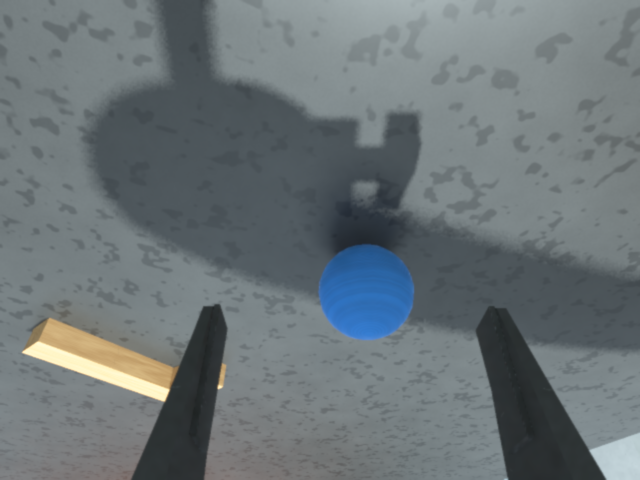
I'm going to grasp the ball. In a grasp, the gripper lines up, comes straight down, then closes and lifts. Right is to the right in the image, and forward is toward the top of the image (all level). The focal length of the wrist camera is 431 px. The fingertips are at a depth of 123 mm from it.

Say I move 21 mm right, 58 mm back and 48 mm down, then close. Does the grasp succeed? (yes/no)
yes

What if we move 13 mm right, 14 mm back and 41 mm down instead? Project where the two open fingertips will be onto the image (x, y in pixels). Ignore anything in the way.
(283, 241) and (479, 242)
